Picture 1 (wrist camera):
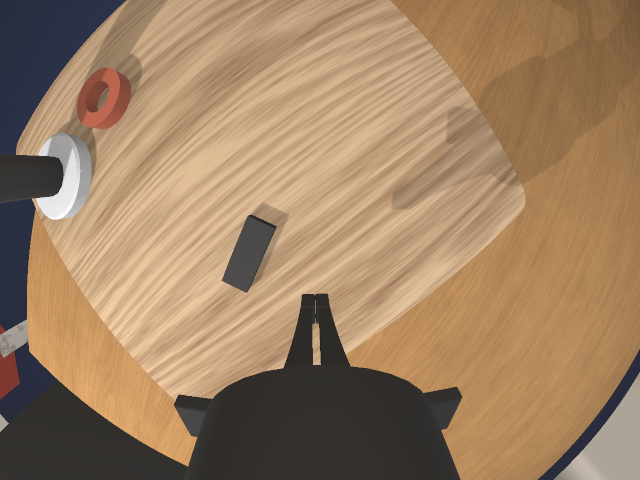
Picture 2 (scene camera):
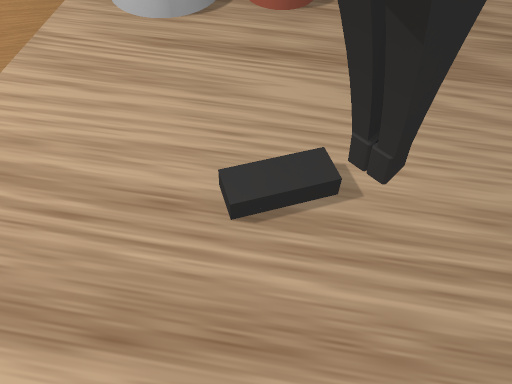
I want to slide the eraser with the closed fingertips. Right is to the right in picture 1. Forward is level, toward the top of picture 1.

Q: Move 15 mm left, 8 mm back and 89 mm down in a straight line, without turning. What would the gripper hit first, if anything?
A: The table
